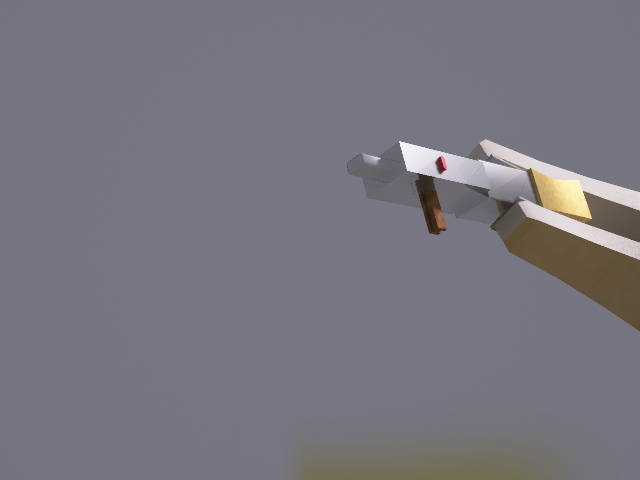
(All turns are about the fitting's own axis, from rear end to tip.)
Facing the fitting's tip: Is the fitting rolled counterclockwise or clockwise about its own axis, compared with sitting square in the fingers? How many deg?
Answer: clockwise, 21.0°
